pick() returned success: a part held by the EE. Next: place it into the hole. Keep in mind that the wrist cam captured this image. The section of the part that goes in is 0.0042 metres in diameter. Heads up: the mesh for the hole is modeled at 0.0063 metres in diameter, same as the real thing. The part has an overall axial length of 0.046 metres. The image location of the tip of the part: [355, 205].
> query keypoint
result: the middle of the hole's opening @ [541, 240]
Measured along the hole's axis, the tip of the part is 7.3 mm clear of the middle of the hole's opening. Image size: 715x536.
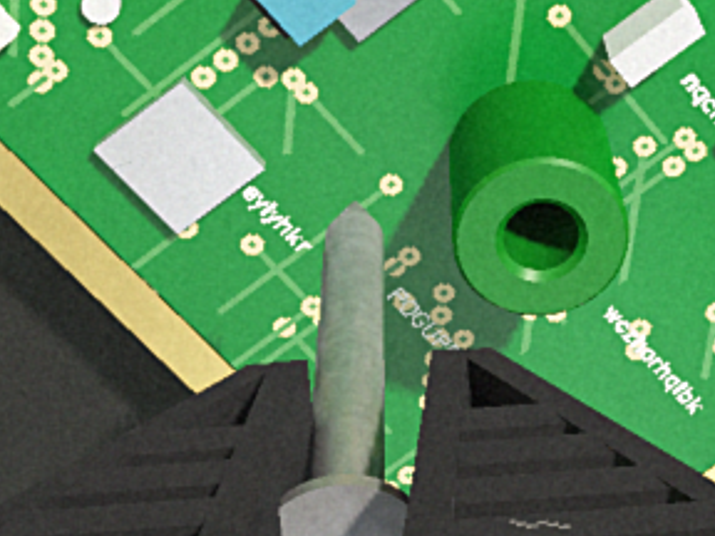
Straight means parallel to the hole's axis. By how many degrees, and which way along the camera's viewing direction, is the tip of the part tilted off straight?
3° away from the camera
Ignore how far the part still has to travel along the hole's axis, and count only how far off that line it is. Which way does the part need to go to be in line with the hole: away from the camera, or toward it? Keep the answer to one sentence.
It needs to go away from the camera.
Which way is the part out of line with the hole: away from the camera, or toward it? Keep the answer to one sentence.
It is out of line toward the camera.
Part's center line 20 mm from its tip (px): [351, 326]
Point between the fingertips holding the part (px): [377, 430]
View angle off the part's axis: 23 degrees
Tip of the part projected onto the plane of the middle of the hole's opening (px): [358, 163]
